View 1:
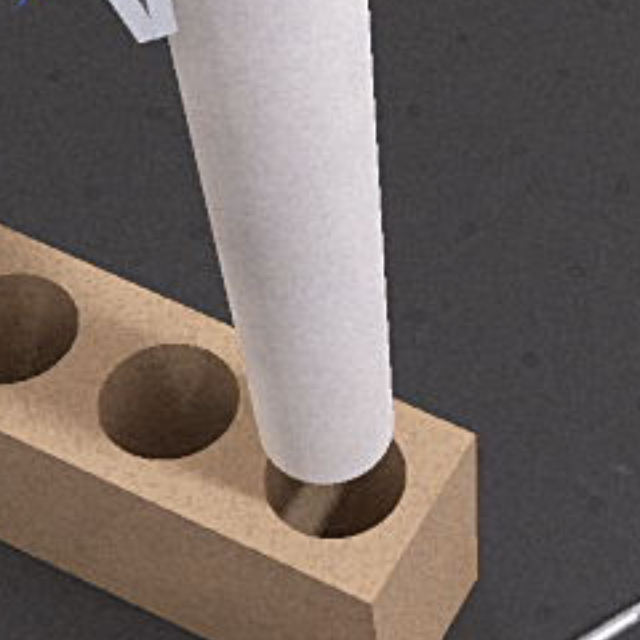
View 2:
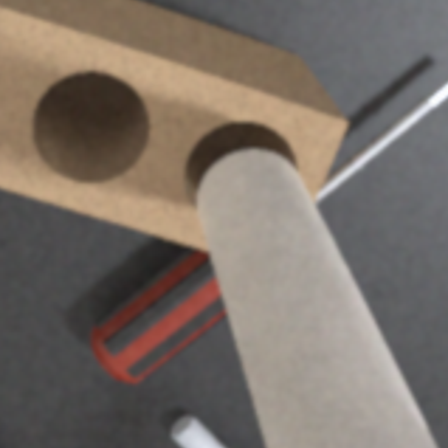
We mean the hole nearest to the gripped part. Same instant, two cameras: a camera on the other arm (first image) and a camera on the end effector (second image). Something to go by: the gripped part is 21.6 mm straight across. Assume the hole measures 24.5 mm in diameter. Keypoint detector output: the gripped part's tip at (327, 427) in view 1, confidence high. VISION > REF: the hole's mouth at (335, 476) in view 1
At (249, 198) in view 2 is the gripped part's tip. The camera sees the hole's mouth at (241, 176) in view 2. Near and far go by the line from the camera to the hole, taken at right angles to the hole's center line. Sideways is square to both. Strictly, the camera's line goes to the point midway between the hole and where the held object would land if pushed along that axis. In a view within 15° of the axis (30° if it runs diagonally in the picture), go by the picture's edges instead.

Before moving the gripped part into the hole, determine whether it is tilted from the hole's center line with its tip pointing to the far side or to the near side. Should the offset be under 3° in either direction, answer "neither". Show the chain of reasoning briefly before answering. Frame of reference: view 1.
Tip at (327, 427)
50 mm back along its center line: (301, 250)
If it were straight, that would be at (292, 232)
The difference has a component of 19.2 px to the near side
At about 5.84 px/mm, that's 19.2 / 5.84 = 3.3 mm
Its tail end leans asin(3.3 / 50) = 4° that way, so its tip points to the far side
=> far side

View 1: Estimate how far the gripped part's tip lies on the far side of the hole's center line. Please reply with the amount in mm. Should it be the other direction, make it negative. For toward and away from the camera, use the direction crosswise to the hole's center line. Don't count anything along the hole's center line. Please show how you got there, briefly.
View 1: tip at (327, 427), hole at (335, 476)
View 2: tip at (249, 198), hole at (241, 176)
Let g be the gap along the axis, d the offset away from view 1's camera, and s the offset to the right in view 1
s ≈ 0.0 mm
In view 1 it looks 8.1 mm out along the axis: 0.51 g + 0.86 d = 8.1
In view 2 it looks 4.7 mm out along the axis: 0.37 g - 0.93 d + 0.04 s = 4.7
Solving: g = 14.6 mm, d = 0.8 mm
=> +0.8

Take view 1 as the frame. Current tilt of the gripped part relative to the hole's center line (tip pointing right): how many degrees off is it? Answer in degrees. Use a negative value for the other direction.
-1

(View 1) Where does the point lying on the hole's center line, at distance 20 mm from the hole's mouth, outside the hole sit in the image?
(324, 413)

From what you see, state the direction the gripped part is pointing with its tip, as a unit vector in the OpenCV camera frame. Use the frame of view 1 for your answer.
[-0.10, 0.45, 0.89]

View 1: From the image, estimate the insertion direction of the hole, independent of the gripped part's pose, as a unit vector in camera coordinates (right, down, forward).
[-0.07, 0.50, 0.86]

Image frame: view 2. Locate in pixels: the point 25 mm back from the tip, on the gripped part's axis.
(273, 255)

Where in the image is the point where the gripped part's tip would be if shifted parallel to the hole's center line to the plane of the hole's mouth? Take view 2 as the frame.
(240, 173)

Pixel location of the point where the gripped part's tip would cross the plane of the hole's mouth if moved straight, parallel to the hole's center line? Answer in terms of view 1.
(334, 472)

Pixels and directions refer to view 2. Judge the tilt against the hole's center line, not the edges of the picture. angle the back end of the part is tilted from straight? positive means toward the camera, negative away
-4°

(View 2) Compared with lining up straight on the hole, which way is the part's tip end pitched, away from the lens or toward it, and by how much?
Toward the lens, 4°
